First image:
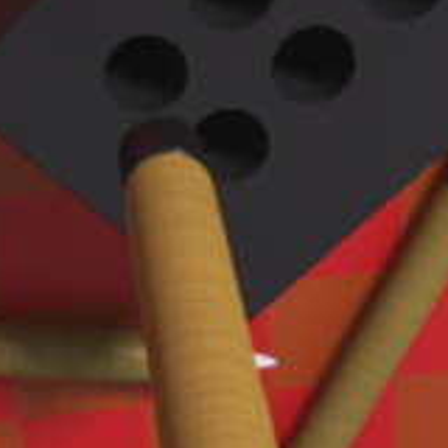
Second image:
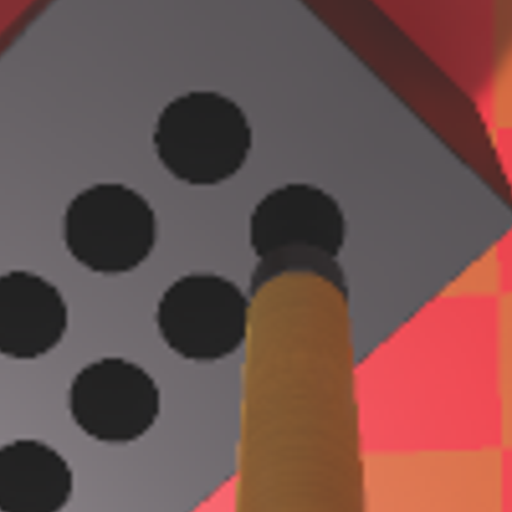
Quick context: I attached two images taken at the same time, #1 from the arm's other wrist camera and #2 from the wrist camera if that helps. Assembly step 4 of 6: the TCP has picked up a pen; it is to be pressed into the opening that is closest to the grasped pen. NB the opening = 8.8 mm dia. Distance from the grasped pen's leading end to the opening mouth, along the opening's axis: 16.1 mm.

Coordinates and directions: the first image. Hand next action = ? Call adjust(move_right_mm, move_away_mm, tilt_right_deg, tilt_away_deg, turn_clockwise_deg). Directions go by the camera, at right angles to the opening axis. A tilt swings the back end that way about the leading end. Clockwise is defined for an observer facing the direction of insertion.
adjust(0.0, -0.2, 0, 0, 0)
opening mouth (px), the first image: [145, 75]
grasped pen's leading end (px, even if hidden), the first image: [159, 150]
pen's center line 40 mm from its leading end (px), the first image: [209, 407]
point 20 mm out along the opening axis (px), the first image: [163, 167]
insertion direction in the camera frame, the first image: [-0.06, -0.60, 0.80]
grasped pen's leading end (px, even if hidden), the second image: [298, 285]
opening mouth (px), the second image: [297, 230]
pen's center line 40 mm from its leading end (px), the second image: [300, 493]
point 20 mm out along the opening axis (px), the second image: [298, 303]
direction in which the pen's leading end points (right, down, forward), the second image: [0.10, -0.33, 0.94]
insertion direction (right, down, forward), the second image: [0.10, -0.33, 0.94]
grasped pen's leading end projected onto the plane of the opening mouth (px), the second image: [297, 228]
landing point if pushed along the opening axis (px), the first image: [145, 77]

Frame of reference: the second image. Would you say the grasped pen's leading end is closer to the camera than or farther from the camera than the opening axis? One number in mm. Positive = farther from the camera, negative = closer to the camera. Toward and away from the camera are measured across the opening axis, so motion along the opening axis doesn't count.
-0.2

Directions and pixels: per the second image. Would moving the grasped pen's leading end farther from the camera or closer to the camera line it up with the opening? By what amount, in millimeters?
farther, 0.2 mm
